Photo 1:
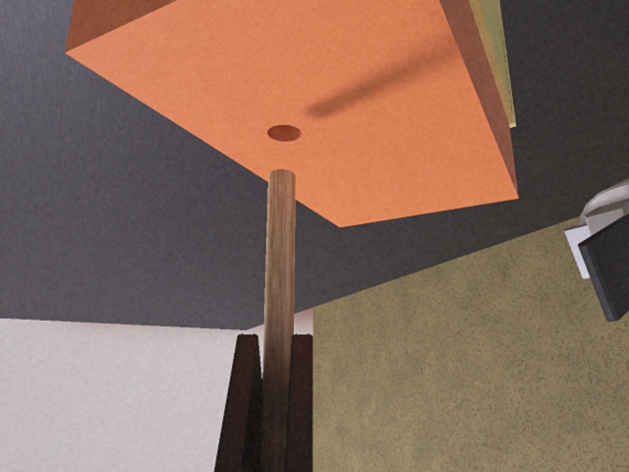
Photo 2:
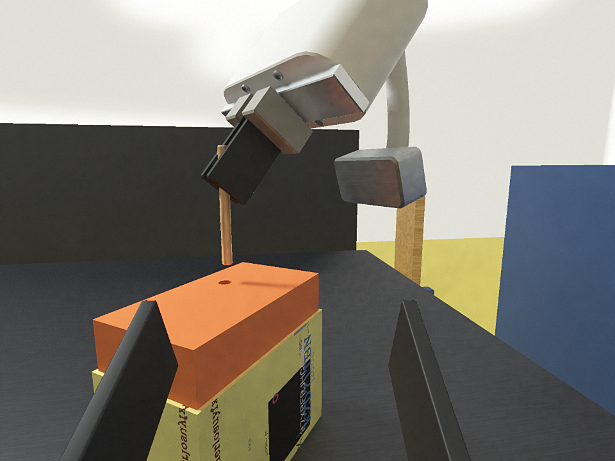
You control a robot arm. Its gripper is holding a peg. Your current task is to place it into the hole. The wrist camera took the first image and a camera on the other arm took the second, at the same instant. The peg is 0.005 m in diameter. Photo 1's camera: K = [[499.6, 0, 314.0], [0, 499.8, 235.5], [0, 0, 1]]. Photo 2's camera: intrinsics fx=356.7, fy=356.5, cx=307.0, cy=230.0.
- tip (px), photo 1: (282, 173)
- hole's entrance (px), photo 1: (284, 133)
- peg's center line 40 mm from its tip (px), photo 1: (277, 401)
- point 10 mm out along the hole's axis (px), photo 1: (283, 181)
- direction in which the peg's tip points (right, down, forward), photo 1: [0.00, -0.96, 0.29]
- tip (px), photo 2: (227, 264)
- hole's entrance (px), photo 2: (224, 282)
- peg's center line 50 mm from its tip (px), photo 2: (223, 163)
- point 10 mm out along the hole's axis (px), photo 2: (224, 263)
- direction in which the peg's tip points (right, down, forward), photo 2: [0.00, 0.98, 0.17]
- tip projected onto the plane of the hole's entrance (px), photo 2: (228, 281)
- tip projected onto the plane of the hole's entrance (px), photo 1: (283, 128)
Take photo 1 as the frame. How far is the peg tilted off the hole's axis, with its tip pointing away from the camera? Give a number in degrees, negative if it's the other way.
0
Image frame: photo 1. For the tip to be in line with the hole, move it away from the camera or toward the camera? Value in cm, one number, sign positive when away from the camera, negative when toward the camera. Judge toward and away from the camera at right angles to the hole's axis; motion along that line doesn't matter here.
+0.18
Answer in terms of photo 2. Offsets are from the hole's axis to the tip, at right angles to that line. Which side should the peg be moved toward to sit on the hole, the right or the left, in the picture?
left
